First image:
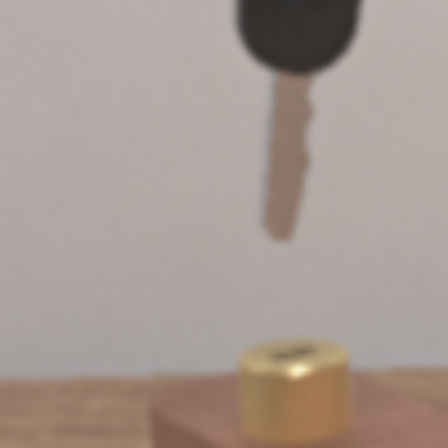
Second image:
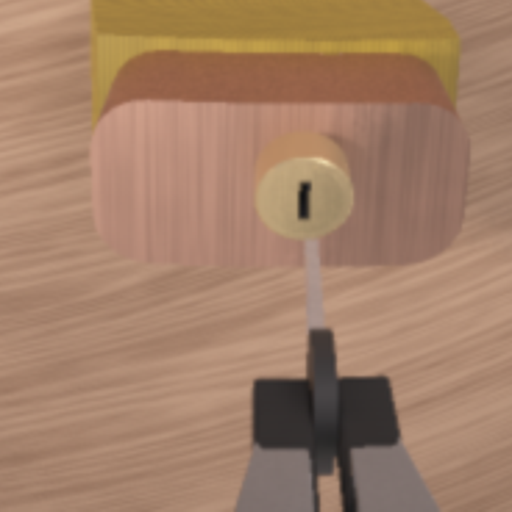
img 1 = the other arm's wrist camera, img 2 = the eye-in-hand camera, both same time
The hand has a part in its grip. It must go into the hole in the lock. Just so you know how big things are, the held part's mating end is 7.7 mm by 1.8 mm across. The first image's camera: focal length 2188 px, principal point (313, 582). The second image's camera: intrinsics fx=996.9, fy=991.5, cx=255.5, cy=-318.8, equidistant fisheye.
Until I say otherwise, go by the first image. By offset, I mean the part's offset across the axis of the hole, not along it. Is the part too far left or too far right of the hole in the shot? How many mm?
Left, 1 mm
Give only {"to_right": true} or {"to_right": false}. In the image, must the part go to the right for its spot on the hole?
{"to_right": true}
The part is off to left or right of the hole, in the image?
Left
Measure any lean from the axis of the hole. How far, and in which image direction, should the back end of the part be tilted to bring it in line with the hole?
7° to the left
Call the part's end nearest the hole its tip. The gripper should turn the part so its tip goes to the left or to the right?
So the tip goes to the right.
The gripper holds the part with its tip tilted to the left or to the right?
The tip is tilted to the left.
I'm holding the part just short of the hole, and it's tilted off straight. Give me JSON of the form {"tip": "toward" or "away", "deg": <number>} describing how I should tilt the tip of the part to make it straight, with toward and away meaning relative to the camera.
{"tip": "away", "deg": 4}
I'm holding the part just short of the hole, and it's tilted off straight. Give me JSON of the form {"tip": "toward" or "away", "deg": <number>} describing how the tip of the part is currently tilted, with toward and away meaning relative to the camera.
{"tip": "toward", "deg": 4}
